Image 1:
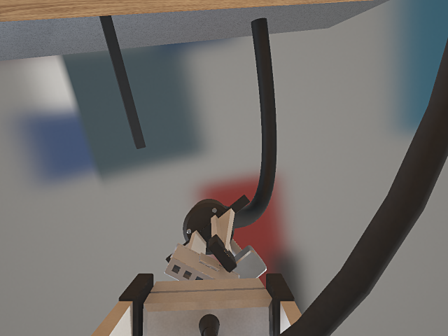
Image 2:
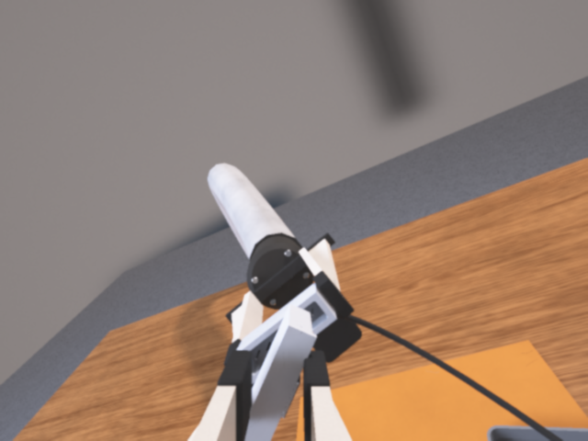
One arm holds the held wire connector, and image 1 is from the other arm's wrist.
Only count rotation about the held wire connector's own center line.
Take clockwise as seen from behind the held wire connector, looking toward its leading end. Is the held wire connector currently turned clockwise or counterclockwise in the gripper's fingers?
Clockwise
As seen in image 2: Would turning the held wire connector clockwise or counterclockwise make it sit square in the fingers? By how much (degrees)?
Counterclockwise, 24°
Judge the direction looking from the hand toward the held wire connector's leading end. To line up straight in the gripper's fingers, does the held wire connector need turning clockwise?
No
